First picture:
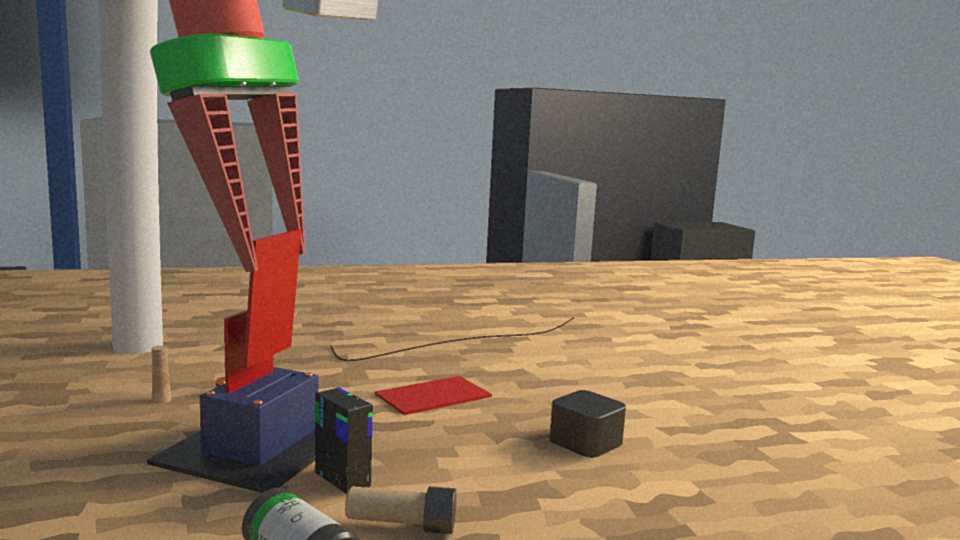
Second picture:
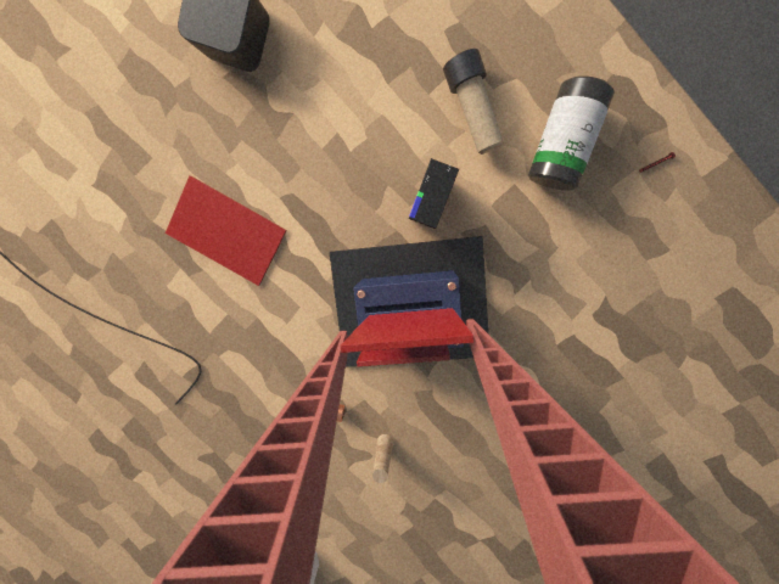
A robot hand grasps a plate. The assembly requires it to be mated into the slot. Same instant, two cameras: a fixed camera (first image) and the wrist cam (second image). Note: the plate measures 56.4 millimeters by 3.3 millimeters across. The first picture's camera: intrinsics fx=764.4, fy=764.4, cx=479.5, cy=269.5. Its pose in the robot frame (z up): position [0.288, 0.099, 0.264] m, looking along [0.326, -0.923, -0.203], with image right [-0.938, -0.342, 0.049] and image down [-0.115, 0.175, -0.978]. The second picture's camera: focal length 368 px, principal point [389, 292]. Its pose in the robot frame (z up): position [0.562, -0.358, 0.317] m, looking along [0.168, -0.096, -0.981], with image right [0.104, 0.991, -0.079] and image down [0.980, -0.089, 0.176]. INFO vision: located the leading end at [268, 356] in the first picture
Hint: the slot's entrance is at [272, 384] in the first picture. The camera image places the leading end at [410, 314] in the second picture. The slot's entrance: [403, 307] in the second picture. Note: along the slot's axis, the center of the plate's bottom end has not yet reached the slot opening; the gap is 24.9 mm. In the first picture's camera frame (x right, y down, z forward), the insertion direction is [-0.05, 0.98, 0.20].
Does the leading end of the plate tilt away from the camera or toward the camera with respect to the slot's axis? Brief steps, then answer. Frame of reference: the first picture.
If it were straight, the plate would be seen about 72° from end-on
It's seen about 68° from end-on
Its back end leans 72 - 68 = 4° toward the camera, so its leading end points away from the camera
Answer: Away

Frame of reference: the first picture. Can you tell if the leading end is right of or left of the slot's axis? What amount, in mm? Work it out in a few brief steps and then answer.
Leading end at [268, 356], slot at [272, 384]
Gap along the axis ≈ 24.9 mm
Pushed straight in, it lands at [268, 387]
Its miss has a component of 4.4 px left
Scale that way ≈ 1.35 px/mm
Offset = 4.4 / 1.35 = 3.3 mm
Answer: Left, 3.3 mm

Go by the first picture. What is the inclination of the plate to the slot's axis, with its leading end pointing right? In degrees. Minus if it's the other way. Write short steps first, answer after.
Leading end at [268, 356]
50 mm back along its center line: [273, 293]
If it were straight, that would be at [267, 292]
The difference has a component of 5.5 px right
At about 1.39 px/mm, that's 5.5 / 1.39 = 4.0 mm
Its back end leans asin(4.0 / 50) = 5° that way, so its leading end points left
Answer: -5

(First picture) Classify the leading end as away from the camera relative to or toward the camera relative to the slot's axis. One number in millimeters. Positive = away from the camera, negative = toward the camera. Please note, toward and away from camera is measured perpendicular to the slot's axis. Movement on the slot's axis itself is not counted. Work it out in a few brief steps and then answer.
The first picture: leading end at [268, 356], slot at [272, 384]
The second picture: leading end at [410, 314], slot at [403, 307]
Let g be the gap along the axis, d the offset away from the first picture's camera, and s the offset to the right in the first picture
s ≈ -3.3 mm
In the first picture it looks 21.6 mm out along the axis: 0.94 g + 0.35 d = 21.6
In the second picture it looks 3.6 mm out along the axis: 0.22 g + 0.76 d - 0.61 s = 3.6
Solving: g = 24.9 mm, d = -5.1 mm
Answer: -5.1
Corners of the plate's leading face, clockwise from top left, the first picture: [243, 366], [287, 345], [291, 346], [246, 368]
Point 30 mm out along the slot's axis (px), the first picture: [272, 347]
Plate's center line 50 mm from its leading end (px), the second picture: [408, 326]
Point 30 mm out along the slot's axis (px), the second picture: [401, 317]
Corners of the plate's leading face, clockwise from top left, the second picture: [369, 315], [452, 308], [453, 313], [370, 320]
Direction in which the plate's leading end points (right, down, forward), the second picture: [0.08, -0.07, 0.99]
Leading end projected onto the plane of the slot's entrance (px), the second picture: [411, 306]

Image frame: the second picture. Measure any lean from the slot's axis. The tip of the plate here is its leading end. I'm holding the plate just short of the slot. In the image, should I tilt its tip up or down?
Up

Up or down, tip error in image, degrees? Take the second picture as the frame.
Down 6°
